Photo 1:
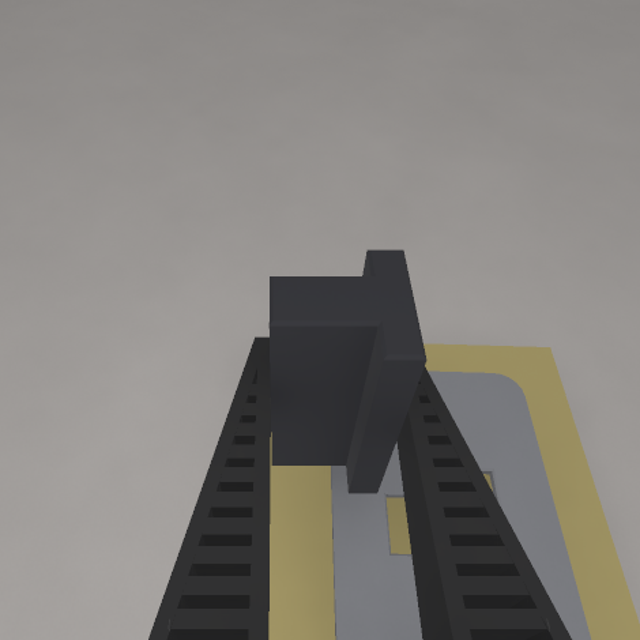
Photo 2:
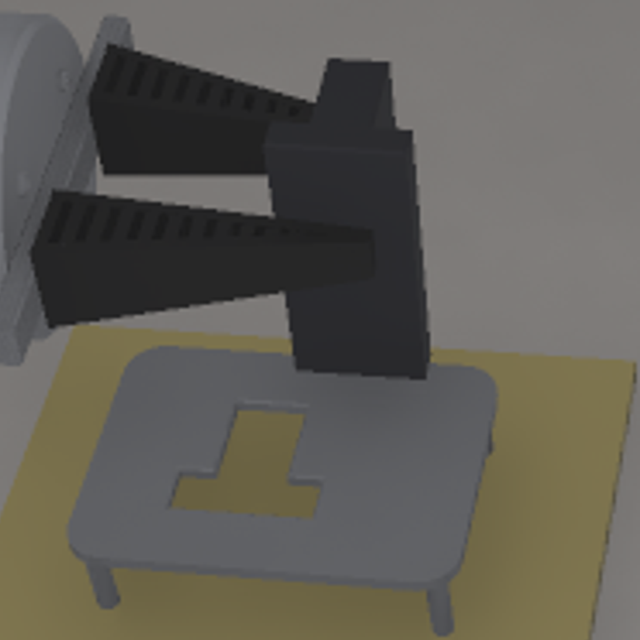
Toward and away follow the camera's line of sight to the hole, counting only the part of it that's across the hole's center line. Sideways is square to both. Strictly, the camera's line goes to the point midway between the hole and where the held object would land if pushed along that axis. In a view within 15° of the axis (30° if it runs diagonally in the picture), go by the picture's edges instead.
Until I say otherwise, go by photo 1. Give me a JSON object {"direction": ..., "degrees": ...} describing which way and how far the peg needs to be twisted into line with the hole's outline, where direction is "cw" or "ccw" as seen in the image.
{"direction": "cw", "degrees": 2}
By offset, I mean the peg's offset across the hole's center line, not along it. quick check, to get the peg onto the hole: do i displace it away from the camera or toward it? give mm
toward the camera, 1.6 mm
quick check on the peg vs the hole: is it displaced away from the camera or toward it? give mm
away from the camera, 1.6 mm
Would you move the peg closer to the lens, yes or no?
Yes
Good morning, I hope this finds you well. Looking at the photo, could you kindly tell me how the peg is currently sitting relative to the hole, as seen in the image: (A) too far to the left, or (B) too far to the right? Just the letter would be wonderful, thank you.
A
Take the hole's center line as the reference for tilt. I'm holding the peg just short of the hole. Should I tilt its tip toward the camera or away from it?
Away from the camera.
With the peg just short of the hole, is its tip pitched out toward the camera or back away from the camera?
Out toward the camera
